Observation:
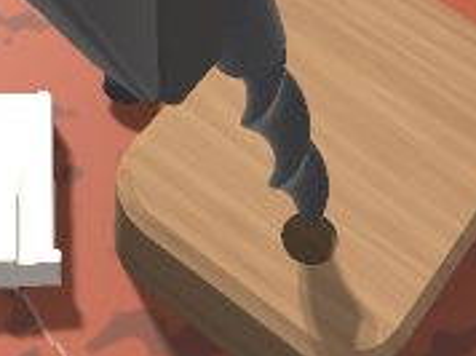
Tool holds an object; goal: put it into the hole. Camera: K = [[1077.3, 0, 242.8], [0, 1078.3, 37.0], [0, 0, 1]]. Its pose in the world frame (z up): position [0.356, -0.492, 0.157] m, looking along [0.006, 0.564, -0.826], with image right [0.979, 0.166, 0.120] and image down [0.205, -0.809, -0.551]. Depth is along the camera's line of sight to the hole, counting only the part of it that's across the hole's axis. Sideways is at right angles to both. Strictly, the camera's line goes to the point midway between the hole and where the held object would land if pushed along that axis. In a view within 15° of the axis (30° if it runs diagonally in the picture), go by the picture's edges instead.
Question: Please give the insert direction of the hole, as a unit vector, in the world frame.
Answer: [0.00, 0.00, -1.00]
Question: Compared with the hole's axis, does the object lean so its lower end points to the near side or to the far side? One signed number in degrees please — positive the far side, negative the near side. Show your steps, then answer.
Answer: Lower end at [305, 198]
30 mm back along its center line: [270, 104]
If it were straight, that would be at [352, 79]
The difference has a component of 47.1 px to the near side
At about 7.82 px/mm, that's 47.1 / 7.82 = 6.0 mm
Its top leans asin(6.0 / 30) = 12° that way, so its lower end points to the far side
Answer: 12
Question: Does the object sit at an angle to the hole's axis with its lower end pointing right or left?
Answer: right
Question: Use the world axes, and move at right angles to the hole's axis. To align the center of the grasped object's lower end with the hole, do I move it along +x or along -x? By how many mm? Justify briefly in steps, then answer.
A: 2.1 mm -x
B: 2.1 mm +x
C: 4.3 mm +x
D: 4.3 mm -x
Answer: Move right ≈ 2.5 mm, along [0.98, -0.22, 0.00]
Move to the far side ≈ -1.4 mm, along [0.22, 0.98, 0.00]
x: 2.5 × 0.98 + -1.4 × 0.22 = 2.1 mm
Answer: B
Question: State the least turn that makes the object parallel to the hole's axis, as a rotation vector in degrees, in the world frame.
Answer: [-8, 16, 0]
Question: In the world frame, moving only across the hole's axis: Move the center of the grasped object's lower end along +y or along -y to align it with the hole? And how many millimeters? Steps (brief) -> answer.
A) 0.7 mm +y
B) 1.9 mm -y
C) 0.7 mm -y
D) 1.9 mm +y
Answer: Move right ≈ 2.5 mm, along [0.98, -0.22, 0.00]
Move to the far side ≈ -1.4 mm, along [0.22, 0.98, 0.00]
y: 2.5 × -0.22 + -1.4 × 0.98 = -1.9 mm
Answer: B
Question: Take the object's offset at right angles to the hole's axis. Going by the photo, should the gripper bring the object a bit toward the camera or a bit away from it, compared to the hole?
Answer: A bit toward the camera, 1.4 mm.
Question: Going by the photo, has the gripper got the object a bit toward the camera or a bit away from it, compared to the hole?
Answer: A bit away from the camera, 1.4 mm.
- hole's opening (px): [309, 237]
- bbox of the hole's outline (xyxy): [281, 211, 338, 265]
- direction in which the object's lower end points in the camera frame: [0.18, 0.46, 0.87]
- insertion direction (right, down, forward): [-0.12, 0.55, 0.83]
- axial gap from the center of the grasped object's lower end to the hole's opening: 7.7 mm
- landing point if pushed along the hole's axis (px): [296, 222]
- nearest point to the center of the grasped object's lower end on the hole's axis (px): [319, 214]
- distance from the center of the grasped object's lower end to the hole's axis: 2.9 mm
